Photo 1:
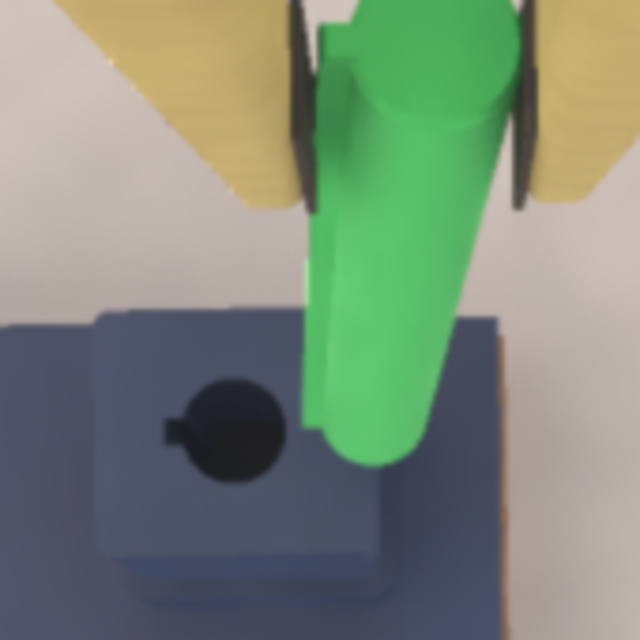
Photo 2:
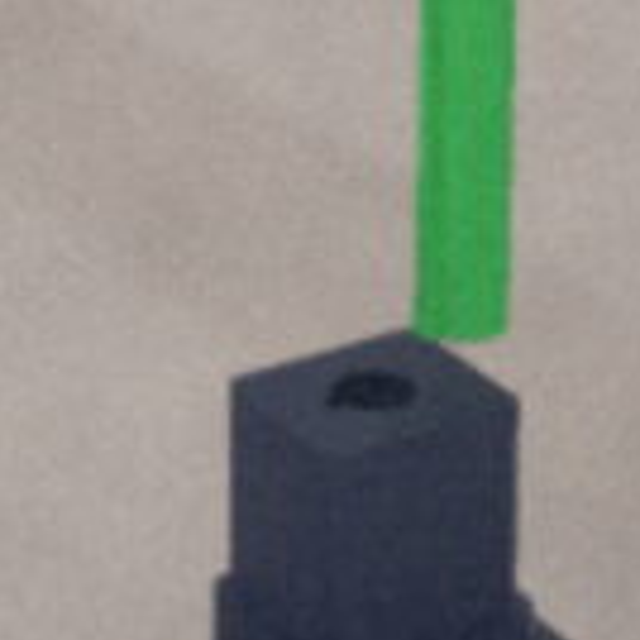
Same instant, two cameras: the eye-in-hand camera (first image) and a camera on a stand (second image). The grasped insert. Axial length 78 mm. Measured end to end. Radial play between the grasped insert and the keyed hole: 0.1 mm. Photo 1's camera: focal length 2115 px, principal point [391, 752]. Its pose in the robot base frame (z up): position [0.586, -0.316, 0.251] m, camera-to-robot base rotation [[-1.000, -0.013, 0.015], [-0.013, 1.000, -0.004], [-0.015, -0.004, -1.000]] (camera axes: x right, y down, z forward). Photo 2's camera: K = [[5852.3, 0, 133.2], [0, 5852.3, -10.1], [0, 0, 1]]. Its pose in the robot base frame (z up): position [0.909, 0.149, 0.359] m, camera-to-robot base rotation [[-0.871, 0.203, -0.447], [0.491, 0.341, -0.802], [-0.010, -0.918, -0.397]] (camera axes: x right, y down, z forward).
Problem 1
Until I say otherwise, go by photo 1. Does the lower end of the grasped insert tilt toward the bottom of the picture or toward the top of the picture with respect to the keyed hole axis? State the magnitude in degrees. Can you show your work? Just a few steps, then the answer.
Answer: Lower end at [372, 413]
50 mm back along its center line: [406, 221]
If it were straight, that would be at [354, 288]
The difference has a component of 67.5 px toward the top of the picture
At about 15.24 px/mm, that's 67.5 / 15.24 = 4.4 mm
Its top leans asin(4.4 / 50) = 5° that way, so its lower end points toward the bottom of the picture
Answer: 5° down
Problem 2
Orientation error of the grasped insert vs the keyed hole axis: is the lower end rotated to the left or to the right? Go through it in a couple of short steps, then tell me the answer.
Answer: Lower end at [372, 413]
50 mm back along its center line: [406, 221]
If it were straight, that would be at [354, 288]
The difference has a component of 51.7 px to the right
At about 15.25 px/mm, that's 51.7 / 15.25 = 3.4 mm
Its top leans asin(3.4 / 50) = 4° that way, so its lower end points to the left
Answer: Left
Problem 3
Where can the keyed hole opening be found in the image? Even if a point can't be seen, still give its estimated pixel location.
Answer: [233, 431]
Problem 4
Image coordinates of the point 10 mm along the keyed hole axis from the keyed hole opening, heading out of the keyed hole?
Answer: [223, 412]
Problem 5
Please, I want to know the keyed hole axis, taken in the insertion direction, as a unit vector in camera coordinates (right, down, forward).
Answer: [0.02, 0.00, 1.00]
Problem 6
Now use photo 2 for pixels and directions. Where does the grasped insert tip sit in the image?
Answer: [466, 329]
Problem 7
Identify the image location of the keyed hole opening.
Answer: [374, 390]
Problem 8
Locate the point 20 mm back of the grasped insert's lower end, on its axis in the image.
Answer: [470, 160]
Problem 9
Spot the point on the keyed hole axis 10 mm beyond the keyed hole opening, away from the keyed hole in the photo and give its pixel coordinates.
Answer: [374, 310]
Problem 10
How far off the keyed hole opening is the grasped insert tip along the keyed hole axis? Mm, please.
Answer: 3.9 mm
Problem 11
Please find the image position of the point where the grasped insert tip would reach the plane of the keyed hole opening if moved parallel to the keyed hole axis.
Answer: [465, 360]
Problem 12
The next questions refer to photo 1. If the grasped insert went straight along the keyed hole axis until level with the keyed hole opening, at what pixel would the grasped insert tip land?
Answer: [373, 420]
